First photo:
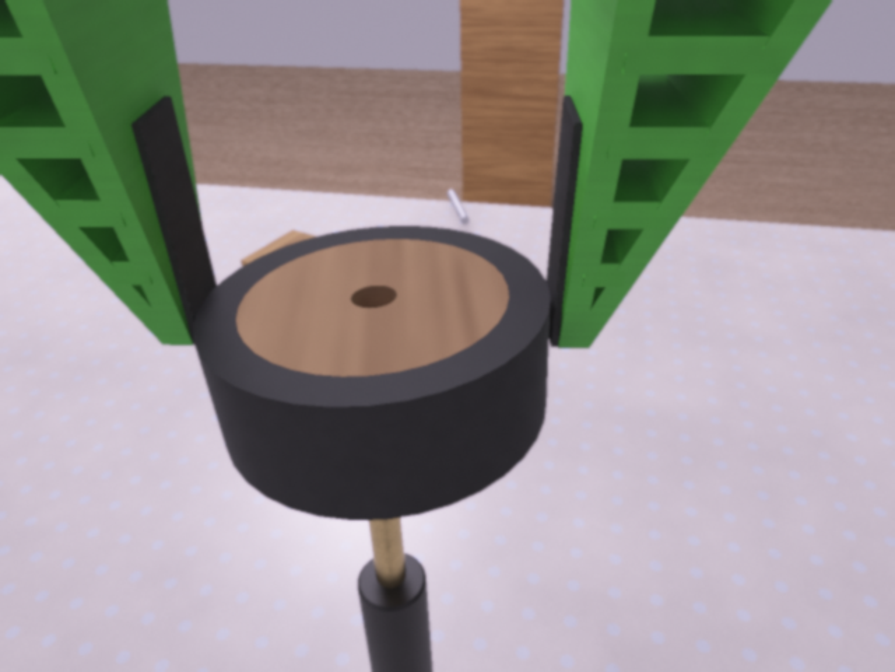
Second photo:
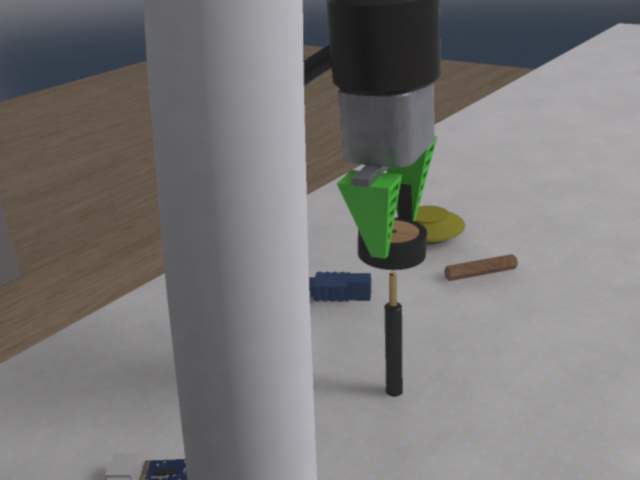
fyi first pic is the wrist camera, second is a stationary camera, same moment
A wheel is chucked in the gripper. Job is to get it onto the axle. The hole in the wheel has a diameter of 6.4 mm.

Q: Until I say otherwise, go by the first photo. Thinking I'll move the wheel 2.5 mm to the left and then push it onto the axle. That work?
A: No. Tilt the wheel's back end 2° toward the viewer, pivoting on its lower end. Then make that move, and push it straight on.
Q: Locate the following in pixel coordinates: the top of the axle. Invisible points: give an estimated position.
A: [379, 475]
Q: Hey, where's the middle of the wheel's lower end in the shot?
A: [387, 402]
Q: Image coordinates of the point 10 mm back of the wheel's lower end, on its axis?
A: [380, 348]
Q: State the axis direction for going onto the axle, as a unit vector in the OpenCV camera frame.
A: [0.03, 0.82, 0.57]
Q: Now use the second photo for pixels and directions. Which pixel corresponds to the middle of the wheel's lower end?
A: [391, 255]
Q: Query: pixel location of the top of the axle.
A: [392, 272]
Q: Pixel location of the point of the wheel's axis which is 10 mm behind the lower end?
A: [392, 242]
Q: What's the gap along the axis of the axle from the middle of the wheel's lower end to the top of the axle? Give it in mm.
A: 15.5 mm
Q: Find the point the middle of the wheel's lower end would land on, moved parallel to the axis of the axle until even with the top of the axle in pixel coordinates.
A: [391, 274]
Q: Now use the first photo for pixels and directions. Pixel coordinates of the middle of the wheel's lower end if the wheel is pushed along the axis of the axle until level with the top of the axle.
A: [394, 474]
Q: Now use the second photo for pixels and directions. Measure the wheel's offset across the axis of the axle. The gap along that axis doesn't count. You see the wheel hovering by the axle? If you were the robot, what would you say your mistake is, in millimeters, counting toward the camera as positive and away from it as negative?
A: +2.4 mm
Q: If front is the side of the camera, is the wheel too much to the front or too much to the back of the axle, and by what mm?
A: Too much to the front, 2.4 mm.
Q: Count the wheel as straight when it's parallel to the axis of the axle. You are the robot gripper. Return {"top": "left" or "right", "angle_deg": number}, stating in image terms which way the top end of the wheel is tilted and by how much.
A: {"top": "right", "angle_deg": 2}
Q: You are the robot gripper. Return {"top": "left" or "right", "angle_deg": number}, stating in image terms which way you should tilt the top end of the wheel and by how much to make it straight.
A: {"top": "left", "angle_deg": 2}
